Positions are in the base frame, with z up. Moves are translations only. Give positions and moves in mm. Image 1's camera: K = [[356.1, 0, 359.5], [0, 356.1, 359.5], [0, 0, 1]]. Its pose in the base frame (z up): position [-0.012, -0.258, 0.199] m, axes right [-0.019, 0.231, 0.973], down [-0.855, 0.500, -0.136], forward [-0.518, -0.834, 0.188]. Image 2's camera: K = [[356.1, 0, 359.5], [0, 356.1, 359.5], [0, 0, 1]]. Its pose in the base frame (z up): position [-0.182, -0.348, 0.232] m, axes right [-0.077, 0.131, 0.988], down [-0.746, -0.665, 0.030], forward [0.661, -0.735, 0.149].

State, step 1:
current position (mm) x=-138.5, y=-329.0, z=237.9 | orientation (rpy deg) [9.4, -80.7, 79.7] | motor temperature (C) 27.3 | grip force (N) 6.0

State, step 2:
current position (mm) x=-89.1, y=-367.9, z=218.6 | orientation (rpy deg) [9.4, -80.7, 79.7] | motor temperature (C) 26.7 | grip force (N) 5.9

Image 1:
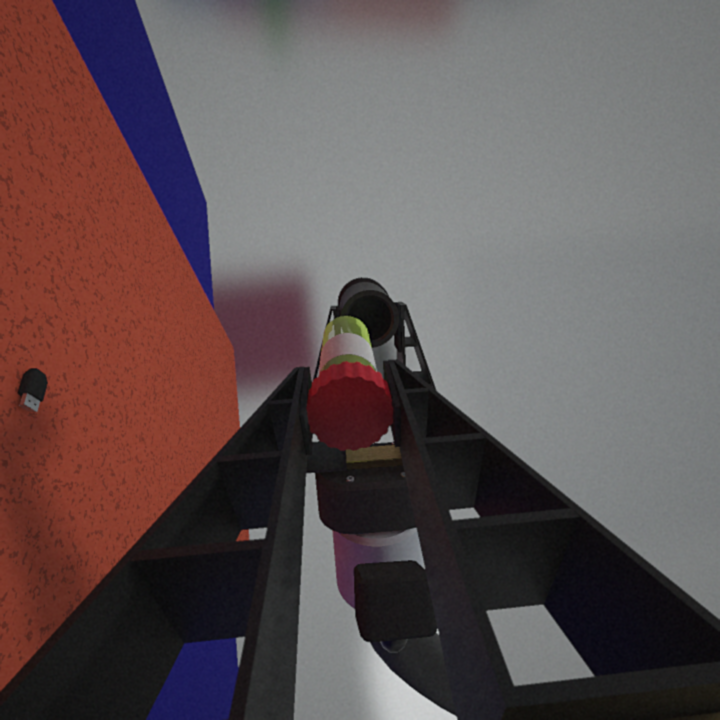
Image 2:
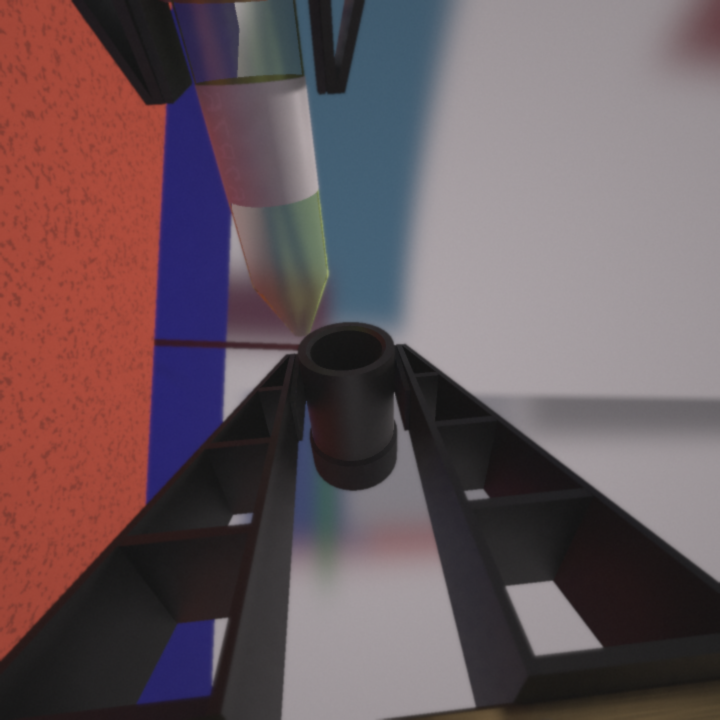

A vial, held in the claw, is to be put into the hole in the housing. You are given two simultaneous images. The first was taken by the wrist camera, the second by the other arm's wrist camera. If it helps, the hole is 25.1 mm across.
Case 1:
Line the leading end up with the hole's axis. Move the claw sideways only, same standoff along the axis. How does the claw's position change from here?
x=0.5, y=2.2, z=14.1
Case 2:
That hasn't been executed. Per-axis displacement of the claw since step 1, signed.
x=49.4, y=-38.9, z=-19.3
